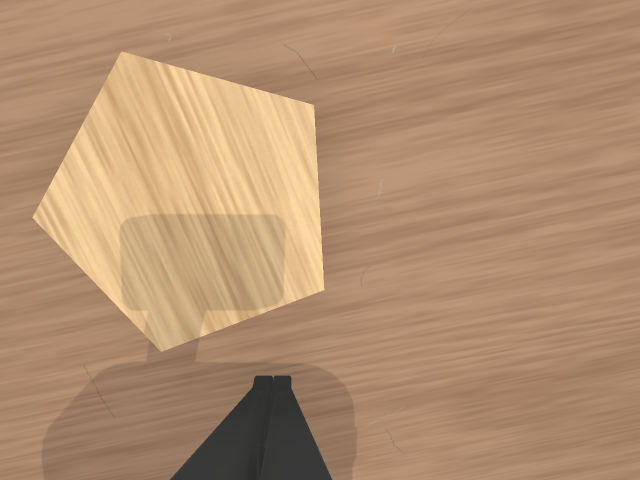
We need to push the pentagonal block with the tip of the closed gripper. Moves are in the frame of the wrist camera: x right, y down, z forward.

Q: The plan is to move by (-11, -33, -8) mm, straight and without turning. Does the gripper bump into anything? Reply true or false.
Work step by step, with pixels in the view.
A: Path of the gripper's tip: (273, 393) to (232, 290)
Height above the table: 7 mm to 9 mm
After 20 mm, a finger hits the pentagonal block at (224, 326).
Answer: true

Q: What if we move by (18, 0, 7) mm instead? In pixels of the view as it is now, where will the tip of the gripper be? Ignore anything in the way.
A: (328, 386)

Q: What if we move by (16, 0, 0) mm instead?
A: (322, 393)
